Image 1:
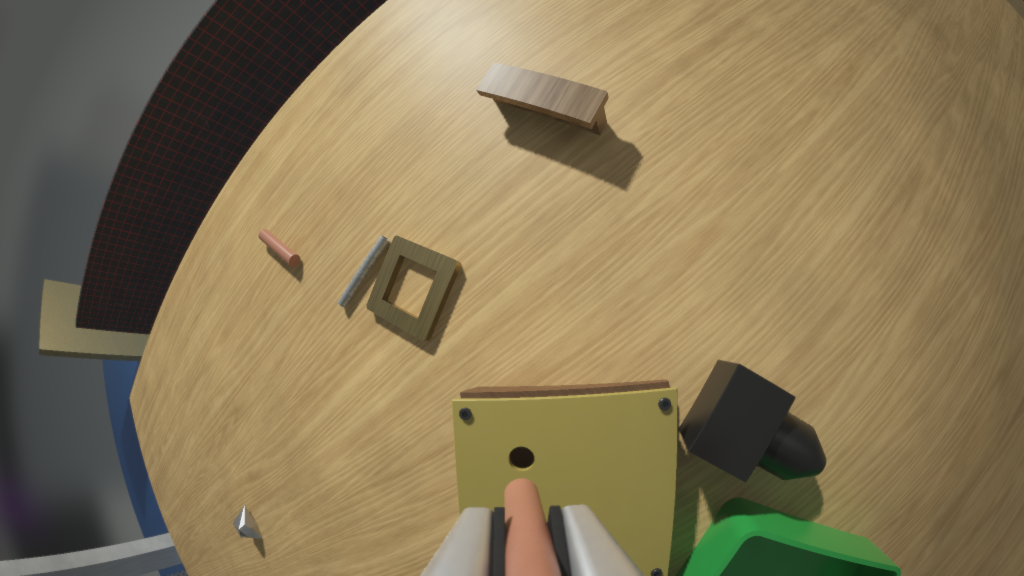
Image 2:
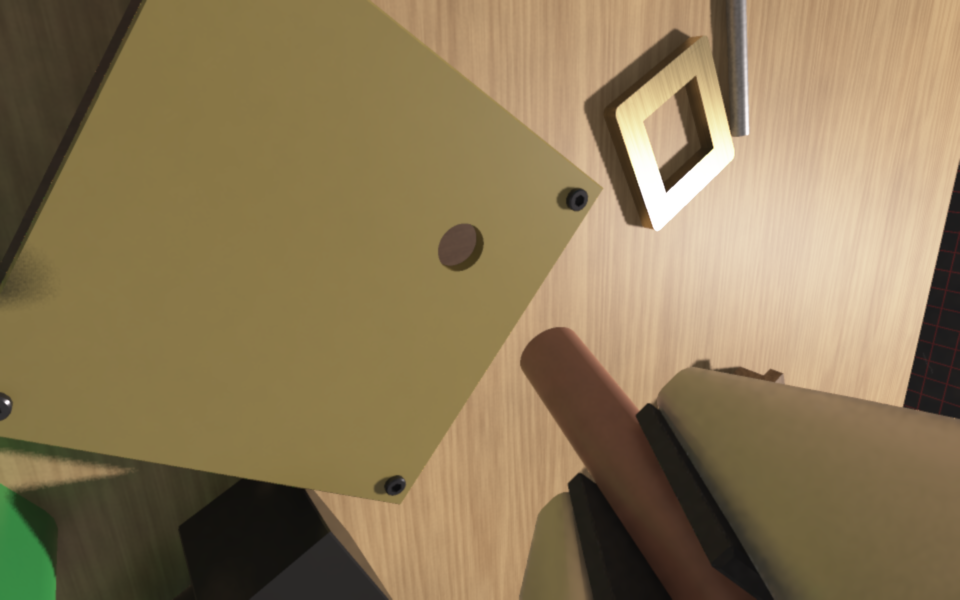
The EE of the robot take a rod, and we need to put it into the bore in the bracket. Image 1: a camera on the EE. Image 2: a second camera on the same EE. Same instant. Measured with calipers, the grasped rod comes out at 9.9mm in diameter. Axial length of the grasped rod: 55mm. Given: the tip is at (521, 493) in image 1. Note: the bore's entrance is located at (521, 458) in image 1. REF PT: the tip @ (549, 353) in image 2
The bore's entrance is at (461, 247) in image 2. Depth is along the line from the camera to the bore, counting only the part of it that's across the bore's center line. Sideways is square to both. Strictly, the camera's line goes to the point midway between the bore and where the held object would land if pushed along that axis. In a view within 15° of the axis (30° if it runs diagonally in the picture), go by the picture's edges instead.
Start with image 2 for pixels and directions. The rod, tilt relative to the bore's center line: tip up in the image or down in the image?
Up
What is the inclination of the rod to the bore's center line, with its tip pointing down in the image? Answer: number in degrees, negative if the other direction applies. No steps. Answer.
-10
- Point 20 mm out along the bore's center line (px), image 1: (514, 475)
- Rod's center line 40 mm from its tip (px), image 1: (531, 566)
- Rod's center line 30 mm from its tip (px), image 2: (671, 518)
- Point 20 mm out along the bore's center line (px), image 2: (512, 288)
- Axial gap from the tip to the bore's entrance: 35.8 mm
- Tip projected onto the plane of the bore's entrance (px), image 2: (449, 265)
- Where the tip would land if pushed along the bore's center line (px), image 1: (532, 459)
